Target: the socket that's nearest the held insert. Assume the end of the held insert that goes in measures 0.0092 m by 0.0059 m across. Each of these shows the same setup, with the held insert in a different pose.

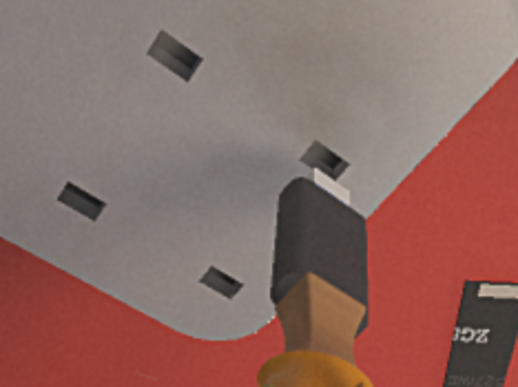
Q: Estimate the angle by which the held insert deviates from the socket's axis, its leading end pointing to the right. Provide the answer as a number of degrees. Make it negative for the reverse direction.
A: 0
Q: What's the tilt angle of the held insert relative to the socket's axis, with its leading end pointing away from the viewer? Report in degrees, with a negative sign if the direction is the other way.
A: 0
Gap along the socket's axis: 0.0102 m

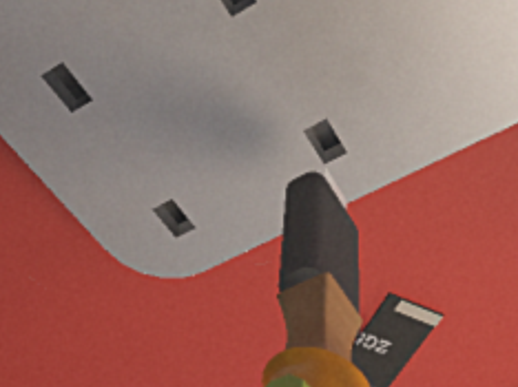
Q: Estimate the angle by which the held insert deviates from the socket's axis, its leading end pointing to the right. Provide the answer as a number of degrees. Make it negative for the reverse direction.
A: 0
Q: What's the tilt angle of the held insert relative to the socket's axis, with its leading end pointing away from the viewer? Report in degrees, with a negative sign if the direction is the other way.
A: 0
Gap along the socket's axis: 0.0184 m
